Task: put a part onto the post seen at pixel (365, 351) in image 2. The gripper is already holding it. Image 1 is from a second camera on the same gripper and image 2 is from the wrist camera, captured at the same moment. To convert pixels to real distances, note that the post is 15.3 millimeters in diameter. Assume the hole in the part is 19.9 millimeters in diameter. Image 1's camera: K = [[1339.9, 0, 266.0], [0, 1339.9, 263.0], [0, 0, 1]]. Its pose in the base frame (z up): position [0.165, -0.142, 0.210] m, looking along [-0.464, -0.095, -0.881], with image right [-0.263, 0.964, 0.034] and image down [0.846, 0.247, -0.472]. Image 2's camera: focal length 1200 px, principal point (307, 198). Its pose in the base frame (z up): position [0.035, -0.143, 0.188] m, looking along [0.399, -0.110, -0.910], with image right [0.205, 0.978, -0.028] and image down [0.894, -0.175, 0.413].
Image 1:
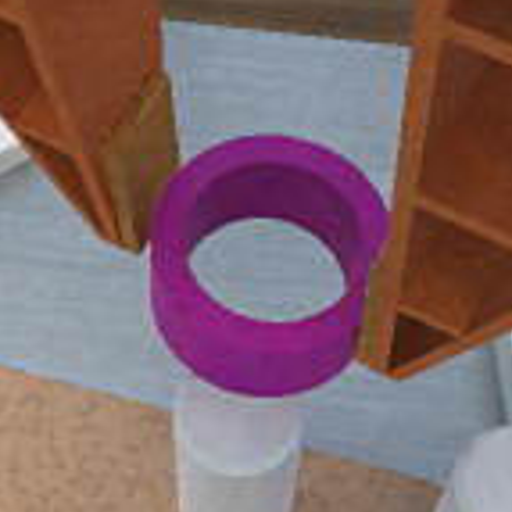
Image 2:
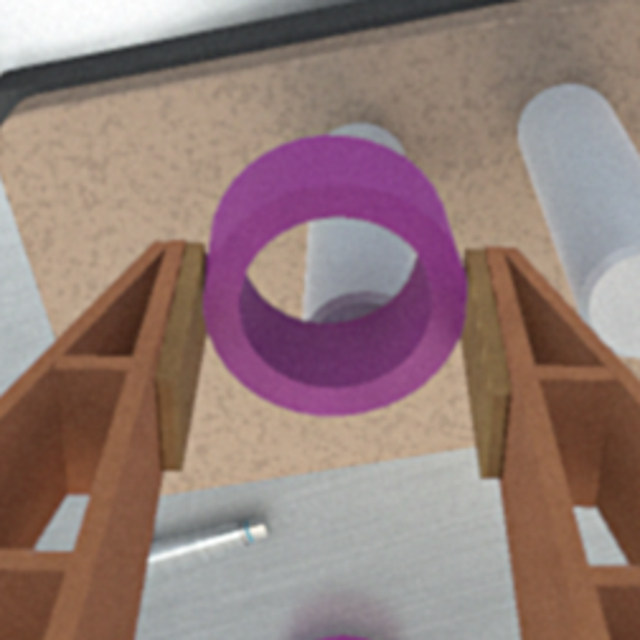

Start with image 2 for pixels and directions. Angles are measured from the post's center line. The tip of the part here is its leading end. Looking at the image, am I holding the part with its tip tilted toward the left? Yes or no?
Yes
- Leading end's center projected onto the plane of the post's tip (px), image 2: (329, 242)
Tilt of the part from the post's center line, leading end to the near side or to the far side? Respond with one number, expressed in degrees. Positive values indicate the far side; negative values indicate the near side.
0
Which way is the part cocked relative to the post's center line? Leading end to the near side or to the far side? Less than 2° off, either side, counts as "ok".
ok
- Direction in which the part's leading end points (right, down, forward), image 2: [-0.03, -0.42, 0.91]
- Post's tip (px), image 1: (239, 409)
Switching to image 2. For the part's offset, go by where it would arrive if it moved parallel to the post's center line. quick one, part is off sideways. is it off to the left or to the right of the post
to the left
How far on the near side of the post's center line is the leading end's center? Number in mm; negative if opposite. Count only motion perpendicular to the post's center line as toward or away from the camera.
14.5
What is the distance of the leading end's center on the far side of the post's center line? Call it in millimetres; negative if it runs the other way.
-14.5
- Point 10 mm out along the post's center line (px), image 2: (366, 399)
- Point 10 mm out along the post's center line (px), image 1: (241, 374)
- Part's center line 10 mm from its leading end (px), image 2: (334, 288)
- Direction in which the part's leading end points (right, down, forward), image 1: [-0.08, 0.44, 0.89]
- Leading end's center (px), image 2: (329, 245)
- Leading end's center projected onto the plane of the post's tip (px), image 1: (263, 295)
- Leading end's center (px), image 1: (263, 291)
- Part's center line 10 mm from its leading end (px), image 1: (271, 254)
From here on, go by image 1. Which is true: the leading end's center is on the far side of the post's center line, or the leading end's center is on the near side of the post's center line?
Far side
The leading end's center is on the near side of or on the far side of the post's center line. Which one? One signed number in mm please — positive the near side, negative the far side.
-14.9
